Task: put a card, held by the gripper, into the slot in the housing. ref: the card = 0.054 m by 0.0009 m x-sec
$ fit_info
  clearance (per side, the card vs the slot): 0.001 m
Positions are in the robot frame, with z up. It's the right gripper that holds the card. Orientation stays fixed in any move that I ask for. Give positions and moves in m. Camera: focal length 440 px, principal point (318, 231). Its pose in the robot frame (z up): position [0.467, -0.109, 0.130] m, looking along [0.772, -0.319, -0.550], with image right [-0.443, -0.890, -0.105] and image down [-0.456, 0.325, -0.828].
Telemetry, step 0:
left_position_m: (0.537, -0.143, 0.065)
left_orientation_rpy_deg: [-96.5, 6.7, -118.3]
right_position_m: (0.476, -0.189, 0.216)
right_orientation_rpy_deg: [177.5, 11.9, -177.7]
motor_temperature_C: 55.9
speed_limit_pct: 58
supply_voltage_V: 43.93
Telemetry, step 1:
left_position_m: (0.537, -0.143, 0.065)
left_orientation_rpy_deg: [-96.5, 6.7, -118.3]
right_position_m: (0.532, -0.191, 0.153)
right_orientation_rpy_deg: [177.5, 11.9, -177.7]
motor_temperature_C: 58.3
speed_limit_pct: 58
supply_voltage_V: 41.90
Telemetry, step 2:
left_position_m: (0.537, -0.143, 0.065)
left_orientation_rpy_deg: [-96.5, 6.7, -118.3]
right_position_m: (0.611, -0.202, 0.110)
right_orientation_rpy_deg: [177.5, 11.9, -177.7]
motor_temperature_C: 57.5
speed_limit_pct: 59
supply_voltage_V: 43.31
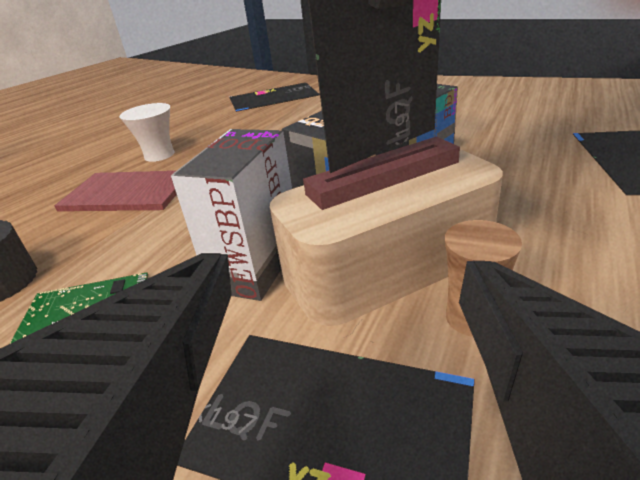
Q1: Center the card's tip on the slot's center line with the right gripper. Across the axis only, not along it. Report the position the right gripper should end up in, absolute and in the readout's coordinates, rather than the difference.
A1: (0.610, -0.201, 0.110)
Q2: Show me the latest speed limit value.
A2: 59%
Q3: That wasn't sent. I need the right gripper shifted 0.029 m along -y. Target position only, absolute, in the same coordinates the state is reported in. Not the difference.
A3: (0.611, -0.231, 0.110)
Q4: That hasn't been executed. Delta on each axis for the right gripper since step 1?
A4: (0.079, -0.011, -0.043)
